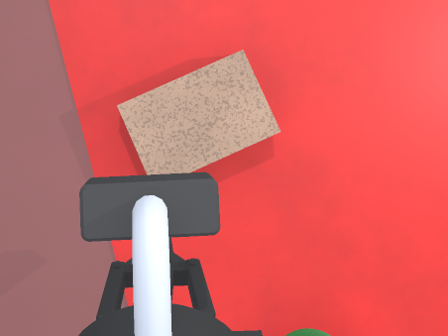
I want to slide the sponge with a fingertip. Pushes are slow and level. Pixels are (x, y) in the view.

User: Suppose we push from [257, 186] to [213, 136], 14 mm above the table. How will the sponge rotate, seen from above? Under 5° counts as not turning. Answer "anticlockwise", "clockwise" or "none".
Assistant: none
